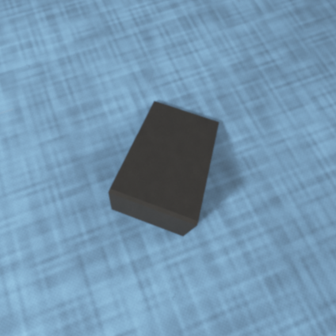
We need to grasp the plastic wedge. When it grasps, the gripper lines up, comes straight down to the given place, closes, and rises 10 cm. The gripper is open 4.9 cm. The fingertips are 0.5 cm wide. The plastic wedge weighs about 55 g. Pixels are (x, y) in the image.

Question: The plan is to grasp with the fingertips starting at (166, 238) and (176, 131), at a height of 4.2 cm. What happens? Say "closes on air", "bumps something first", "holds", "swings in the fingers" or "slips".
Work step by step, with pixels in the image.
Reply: Way in: clear.
Between the pads: nothing. They close 0.5 cm short of it.
Answer: closes on air
